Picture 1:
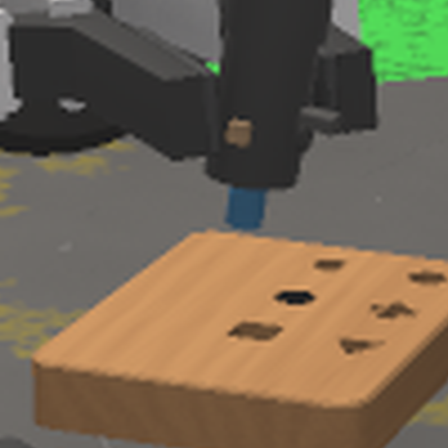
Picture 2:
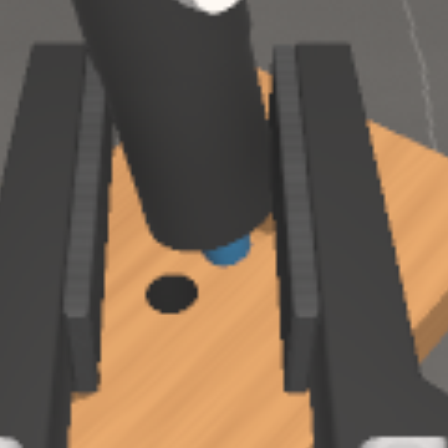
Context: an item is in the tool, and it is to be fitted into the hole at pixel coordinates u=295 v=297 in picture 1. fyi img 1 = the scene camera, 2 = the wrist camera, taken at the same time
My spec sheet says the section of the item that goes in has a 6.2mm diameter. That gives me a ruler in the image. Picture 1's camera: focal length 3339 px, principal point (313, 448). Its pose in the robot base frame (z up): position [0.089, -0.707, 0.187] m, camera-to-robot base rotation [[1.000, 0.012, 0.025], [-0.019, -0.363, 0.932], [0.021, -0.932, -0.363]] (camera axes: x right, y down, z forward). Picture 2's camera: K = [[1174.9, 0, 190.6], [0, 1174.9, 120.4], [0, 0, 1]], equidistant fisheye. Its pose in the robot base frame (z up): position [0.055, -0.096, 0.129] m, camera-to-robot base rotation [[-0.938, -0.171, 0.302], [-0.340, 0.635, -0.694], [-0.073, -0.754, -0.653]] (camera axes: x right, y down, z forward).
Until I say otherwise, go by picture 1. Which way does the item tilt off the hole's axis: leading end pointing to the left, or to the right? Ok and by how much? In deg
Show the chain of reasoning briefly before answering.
Leading end at (243, 224)
30 mm back along its center line: (271, 46)
If it were straight, that would be at (245, 44)
The difference has a component of 25.4 px to the right
At about 6.27 px/mm, that's 25.4 / 6.27 = 4.1 mm
Its upper end leans asin(4.1 / 30) = 8° that way, so its leading end points to the left
So: 8° left
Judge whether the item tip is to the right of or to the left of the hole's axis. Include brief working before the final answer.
Leading end at (243, 224), hole at (295, 297)
Gap along the axis ≈ 12.1 mm
Pushed straight in, it lands at (242, 295)
Its miss has a component of 52.7 px to the left
Scale that way ≈ 6.1 px/mm
Offset = 52.7 / 6.1 = 8.6 mm
So: left
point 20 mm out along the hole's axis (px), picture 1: (297, 180)
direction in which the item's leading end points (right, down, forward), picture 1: [-0.16, 0.93, 0.34]
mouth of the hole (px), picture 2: (171, 293)
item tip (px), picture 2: (226, 248)
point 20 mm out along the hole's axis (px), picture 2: (157, 185)
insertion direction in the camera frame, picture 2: [0.07, 0.75, 0.65]
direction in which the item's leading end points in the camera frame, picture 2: [0.20, 0.76, 0.62]
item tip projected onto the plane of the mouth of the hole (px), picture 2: (231, 311)
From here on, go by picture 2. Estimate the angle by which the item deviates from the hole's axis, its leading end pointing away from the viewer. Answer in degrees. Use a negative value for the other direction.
-2
